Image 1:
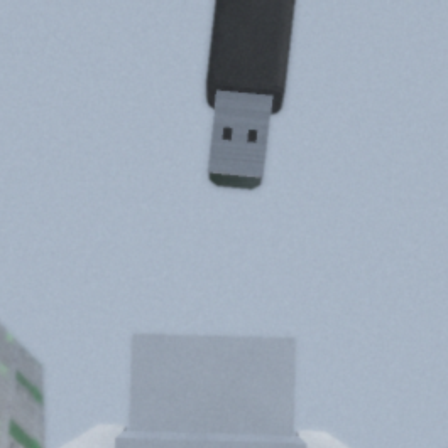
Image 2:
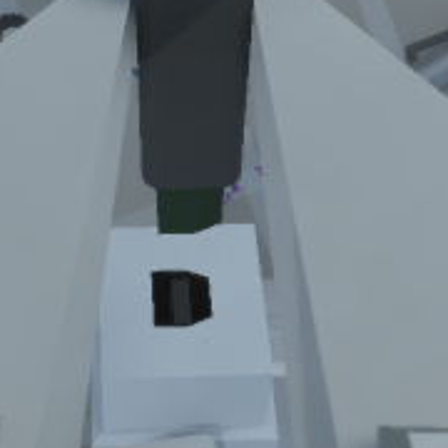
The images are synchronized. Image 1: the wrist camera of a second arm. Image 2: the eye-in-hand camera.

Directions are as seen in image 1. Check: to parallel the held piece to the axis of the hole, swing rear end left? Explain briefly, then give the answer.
Tip at (234, 182)
20 mm back along its center line: (250, 46)
If it were straight, that would be at (238, 47)
The difference has a component of 11.5 px right
At about 6.88 px/mm, that's 11.5 / 6.88 = 1.7 mm
Its rear end leans asin(1.7 / 20) = 5° that way, so its tip points left
Answer: Yes

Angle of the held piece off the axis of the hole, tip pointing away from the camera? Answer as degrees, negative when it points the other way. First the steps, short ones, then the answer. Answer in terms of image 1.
Tip at (234, 182)
20 mm back along its center line: (250, 46)
If it were straight, that would be at (238, 47)
The difference has a component of 1.3 px toward the camera
At about 3.13 px/mm, that's 1.3 / 3.13 = 0.4 mm
Its rear end leans asin(0.4 / 20) = 1° that way, so its tip points away from the camera
Answer: +1
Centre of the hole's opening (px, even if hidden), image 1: (213, 344)
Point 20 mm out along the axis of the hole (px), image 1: (217, 207)
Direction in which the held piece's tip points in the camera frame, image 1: [-0.11, 0.99, -0.02]
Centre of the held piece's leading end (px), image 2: (188, 203)
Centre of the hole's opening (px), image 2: (181, 297)
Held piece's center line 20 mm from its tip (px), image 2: (190, 102)
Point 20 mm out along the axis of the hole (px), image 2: (185, 205)
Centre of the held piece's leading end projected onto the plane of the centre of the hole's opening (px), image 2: (183, 314)
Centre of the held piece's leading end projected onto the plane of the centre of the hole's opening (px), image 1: (230, 344)

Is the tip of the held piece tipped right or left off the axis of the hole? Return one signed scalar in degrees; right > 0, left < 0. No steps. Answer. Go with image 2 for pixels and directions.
+1
